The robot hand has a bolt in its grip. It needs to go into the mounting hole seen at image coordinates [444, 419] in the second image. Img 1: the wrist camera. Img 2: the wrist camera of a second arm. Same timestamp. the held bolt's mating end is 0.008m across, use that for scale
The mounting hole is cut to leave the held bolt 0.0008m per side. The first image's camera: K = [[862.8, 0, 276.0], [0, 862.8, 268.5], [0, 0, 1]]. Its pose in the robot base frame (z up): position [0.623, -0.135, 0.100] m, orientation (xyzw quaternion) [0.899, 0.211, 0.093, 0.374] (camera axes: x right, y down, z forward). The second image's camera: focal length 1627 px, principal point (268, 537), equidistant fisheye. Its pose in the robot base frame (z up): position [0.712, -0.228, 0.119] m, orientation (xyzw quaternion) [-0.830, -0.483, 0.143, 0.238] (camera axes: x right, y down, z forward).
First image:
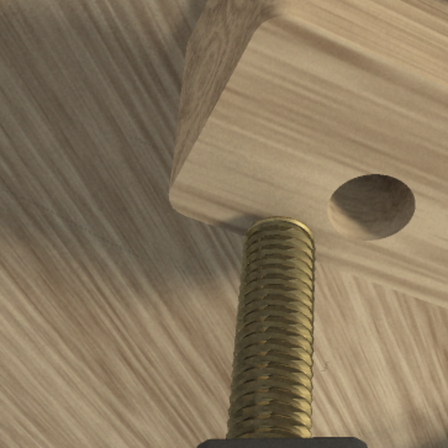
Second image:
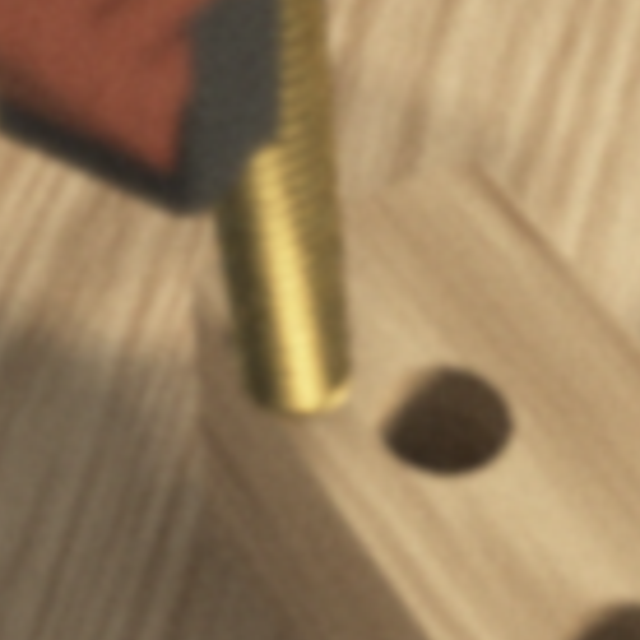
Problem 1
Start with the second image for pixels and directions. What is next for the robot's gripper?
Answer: Swing the bolt's tail end 4° right, pivoting on its tip. Move the bolt 10.3 mm right and 1.9 mm towards the camera. Then guide it straight in.
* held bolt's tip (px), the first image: (279, 238)
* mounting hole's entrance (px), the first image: (371, 208)
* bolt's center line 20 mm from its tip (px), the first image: (271, 392)
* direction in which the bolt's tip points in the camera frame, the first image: [0.04, -0.75, 0.66]
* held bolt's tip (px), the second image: (295, 376)
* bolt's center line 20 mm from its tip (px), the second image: (271, 173)
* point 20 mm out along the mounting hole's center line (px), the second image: (470, 217)
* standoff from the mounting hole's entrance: 1.2 mm
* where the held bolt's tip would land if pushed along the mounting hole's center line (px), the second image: (295, 386)
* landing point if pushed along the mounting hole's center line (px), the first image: (279, 231)
